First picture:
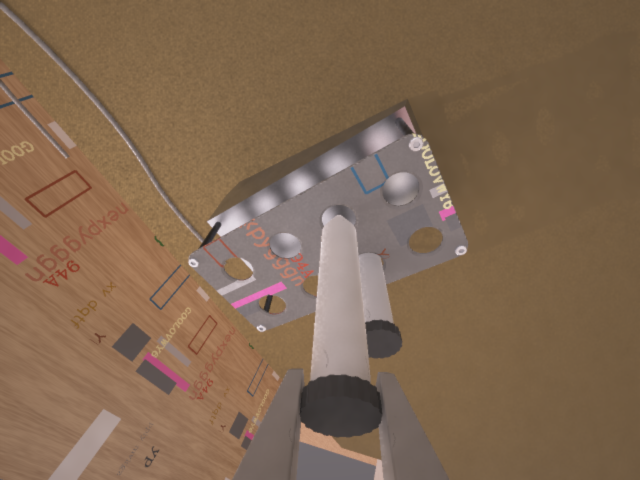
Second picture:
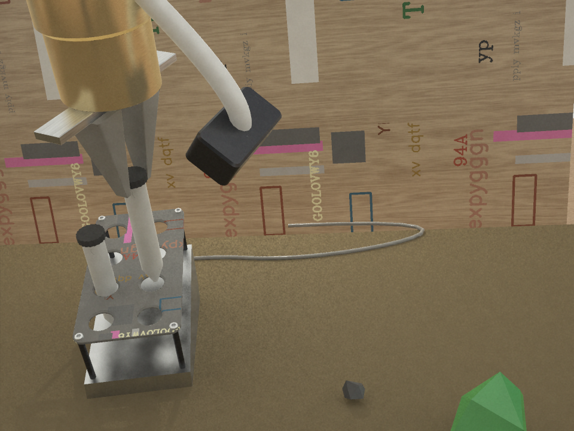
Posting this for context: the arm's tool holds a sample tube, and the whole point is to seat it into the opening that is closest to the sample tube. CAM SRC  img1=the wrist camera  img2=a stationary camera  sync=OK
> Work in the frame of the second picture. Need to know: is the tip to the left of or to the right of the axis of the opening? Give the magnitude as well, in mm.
3.1 mm right

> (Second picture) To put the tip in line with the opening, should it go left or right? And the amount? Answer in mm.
3.1 mm left

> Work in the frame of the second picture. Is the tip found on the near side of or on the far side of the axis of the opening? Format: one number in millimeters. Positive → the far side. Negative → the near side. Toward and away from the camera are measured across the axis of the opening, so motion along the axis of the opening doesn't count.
-2.7
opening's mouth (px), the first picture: (338, 221)
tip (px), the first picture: (338, 218)
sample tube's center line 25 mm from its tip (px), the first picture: (339, 243)
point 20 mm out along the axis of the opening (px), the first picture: (339, 240)
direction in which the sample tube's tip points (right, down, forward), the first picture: [0.05, -0.56, 0.83]
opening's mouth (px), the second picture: (152, 282)
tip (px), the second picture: (155, 280)
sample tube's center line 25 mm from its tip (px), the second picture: (150, 257)
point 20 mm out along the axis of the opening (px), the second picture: (147, 264)
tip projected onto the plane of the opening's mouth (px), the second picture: (156, 283)
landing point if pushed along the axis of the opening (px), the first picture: (338, 214)
